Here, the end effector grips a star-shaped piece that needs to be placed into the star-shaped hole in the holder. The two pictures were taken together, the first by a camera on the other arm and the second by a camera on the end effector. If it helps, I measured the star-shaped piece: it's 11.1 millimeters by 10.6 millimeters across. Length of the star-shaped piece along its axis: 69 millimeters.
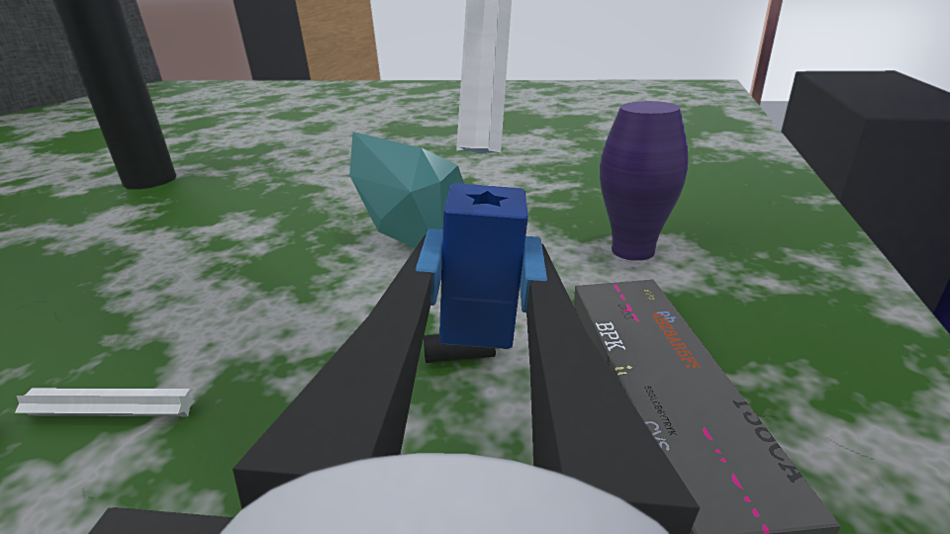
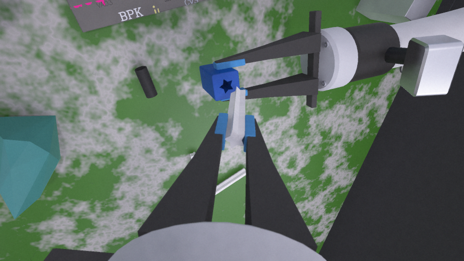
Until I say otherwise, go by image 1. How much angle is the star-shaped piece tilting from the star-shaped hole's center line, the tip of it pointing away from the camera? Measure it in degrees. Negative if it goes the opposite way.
-23
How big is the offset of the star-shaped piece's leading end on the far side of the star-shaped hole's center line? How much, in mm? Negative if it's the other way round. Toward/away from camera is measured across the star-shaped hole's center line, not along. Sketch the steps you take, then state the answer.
Image 1: tip at [477, 150], star-shaped hole at [487, 198]
Image 2: tip at [238, 93], star-shaped hole at [226, 86]
Let g be the gap along the axis, d the offset away from image 1's camera, and s the offset to the right in image 1
s ≈ -3.4 mm
In image 1 it looks 11.4 mm out along the axis: 0.94 g + 0.35 d = 11.4
In image 2 it looks 10.5 mm out along the axis: 0.41 g - 0.64 d - 0.65 s = 10.5
Solving: g = 13.7 mm, d = -4.2 mm
So: -4.2
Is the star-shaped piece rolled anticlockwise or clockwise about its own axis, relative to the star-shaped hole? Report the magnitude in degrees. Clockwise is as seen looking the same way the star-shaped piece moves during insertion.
9° clockwise
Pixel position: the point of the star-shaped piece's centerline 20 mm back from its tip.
[482, 66]
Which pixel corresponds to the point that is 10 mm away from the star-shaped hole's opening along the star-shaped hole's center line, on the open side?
[489, 161]
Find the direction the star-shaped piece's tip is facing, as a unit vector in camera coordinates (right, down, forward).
[-0.07, 0.99, 0.09]
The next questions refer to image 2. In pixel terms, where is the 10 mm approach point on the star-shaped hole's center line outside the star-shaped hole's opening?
[231, 89]
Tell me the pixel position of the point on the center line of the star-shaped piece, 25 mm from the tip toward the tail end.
[237, 106]
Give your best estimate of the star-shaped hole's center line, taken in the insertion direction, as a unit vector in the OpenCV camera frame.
[-0.35, -0.40, 0.85]
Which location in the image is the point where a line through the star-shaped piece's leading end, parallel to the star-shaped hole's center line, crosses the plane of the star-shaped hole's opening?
[232, 89]
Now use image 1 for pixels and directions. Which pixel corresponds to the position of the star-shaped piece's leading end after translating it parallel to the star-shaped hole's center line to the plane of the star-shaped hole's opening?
[473, 203]
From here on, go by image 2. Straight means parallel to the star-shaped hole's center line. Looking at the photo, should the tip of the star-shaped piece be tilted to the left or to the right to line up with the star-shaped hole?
To the left.
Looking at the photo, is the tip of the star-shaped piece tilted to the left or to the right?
To the right.
